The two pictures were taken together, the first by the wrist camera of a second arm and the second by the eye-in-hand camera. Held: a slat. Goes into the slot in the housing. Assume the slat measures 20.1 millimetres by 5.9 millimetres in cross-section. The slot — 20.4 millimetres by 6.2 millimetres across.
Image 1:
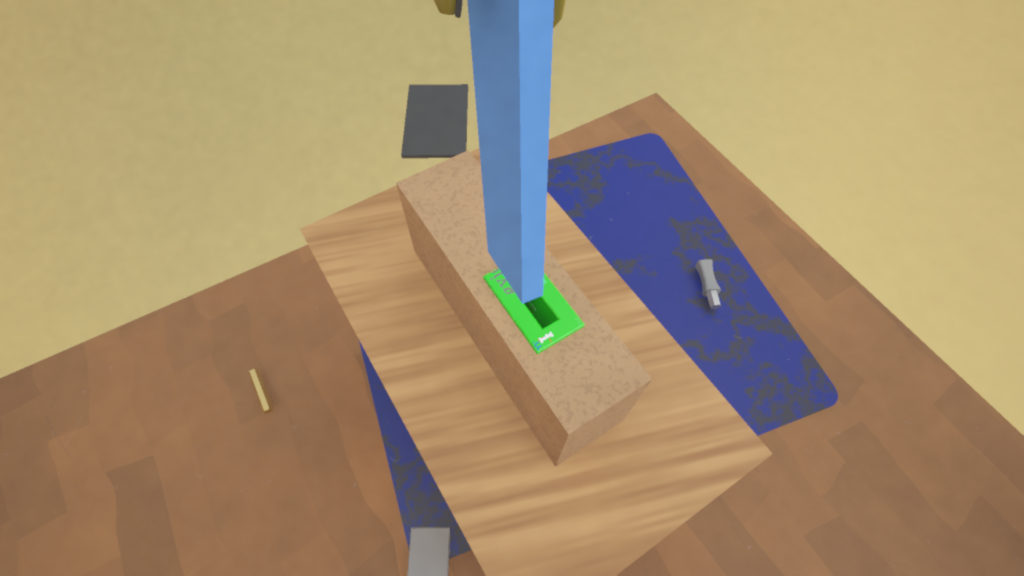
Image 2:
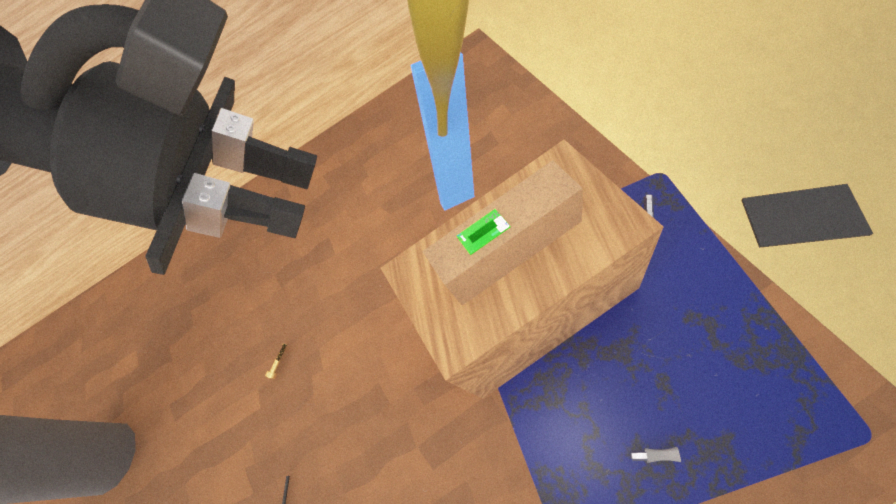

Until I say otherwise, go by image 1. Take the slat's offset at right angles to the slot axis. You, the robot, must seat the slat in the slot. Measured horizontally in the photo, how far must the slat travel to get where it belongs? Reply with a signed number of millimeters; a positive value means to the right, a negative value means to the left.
+6 mm
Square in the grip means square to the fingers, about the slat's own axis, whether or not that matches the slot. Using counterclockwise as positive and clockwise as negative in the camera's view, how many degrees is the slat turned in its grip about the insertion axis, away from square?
+26°
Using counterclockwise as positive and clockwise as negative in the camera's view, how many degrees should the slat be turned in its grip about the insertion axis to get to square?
-26°
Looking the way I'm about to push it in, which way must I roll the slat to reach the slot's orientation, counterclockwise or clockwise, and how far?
Counterclockwise, 6°.
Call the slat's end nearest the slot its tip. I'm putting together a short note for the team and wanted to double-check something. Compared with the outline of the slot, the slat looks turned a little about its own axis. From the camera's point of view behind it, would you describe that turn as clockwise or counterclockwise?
Clockwise
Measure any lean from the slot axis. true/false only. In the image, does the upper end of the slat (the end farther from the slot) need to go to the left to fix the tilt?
false
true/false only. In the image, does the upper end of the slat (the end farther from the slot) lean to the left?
true
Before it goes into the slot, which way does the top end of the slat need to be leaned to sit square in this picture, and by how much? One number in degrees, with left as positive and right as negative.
-3°
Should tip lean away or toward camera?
away
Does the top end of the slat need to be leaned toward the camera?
Yes
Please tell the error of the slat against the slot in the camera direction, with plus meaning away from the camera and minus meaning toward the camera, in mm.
-10 mm
